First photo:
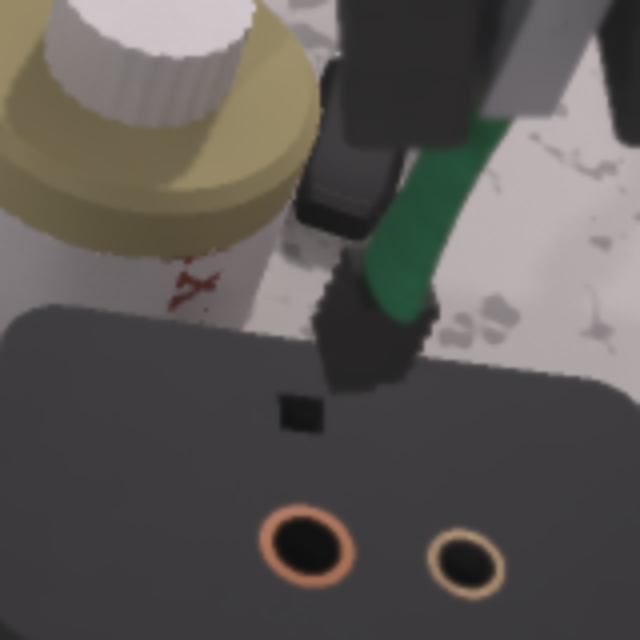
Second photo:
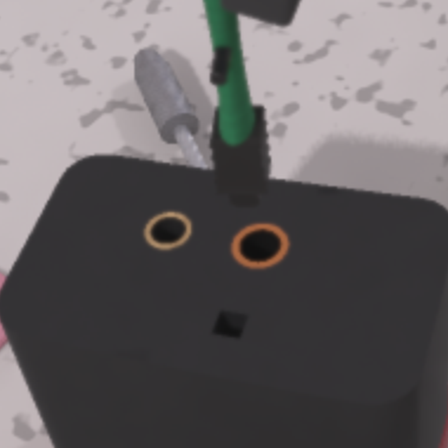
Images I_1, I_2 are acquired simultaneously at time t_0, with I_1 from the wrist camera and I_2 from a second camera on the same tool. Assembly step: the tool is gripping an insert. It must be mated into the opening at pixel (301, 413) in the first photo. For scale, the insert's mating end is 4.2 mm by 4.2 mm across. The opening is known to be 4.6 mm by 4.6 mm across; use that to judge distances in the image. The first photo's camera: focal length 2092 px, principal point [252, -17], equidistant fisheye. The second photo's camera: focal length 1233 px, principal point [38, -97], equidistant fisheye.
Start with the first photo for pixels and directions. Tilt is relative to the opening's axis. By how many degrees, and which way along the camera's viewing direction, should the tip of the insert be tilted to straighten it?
3° toward the camera
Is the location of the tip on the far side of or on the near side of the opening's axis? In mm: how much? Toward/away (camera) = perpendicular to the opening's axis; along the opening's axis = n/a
near side, 10.0 mm
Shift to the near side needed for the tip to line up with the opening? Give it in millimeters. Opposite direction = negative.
-10.0
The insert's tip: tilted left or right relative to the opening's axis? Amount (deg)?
left, 1°
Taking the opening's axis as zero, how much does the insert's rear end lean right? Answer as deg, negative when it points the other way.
1
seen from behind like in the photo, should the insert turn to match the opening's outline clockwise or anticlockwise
clockwise
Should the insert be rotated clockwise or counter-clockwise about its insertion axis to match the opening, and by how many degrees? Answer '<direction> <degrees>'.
clockwise 12
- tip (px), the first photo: [341, 382]
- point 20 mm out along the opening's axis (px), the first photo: [358, 284]
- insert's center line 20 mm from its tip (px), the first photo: [408, 245]
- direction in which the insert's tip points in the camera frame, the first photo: [-0.24, 0.70, 0.67]
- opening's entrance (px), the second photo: [230, 324]
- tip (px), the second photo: [247, 200]
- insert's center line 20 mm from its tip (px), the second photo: [234, 98]
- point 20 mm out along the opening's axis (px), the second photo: [214, 243]
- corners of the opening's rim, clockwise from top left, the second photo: [220, 309], [248, 315], [239, 338], [211, 333]
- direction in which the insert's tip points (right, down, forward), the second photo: [0.19, 0.84, 0.50]
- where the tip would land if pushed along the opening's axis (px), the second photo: [258, 274]
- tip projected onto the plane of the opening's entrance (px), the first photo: [290, 495]
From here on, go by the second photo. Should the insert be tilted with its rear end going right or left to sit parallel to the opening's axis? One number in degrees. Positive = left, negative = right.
1
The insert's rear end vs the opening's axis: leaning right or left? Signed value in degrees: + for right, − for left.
1
